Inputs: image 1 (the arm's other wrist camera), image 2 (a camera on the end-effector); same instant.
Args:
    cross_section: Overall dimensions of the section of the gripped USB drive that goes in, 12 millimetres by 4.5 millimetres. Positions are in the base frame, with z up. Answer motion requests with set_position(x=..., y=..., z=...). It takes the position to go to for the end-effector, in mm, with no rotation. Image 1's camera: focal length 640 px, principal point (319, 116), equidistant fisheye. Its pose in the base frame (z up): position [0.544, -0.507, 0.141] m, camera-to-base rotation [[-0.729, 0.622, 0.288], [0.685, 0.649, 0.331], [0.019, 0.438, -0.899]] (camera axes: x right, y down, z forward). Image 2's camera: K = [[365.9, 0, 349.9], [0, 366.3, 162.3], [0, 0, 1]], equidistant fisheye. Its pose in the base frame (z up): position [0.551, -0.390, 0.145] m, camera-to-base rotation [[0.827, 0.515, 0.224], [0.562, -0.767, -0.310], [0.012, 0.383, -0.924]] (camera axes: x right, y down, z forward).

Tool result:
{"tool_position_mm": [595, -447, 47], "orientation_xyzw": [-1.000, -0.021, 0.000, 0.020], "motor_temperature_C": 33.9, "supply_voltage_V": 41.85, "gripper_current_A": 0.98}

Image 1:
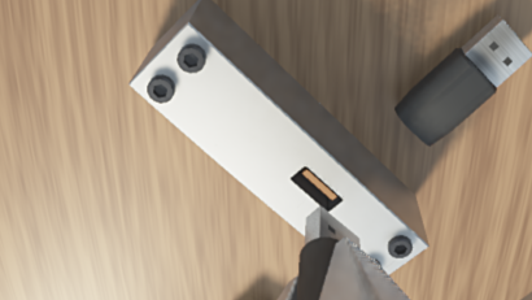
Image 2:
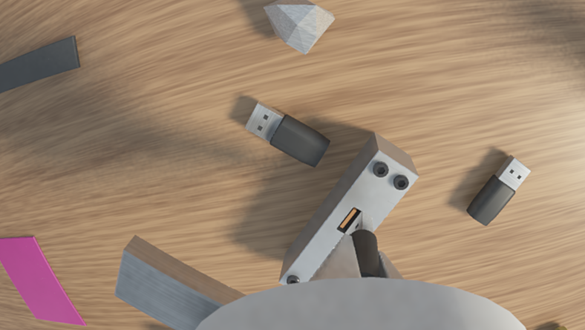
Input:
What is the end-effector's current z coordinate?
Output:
47

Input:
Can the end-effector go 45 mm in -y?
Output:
set_position(x=595, y=-492, z=47)

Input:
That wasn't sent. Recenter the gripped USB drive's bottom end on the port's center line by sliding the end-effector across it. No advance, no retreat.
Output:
set_position(x=595, y=-452, z=47)
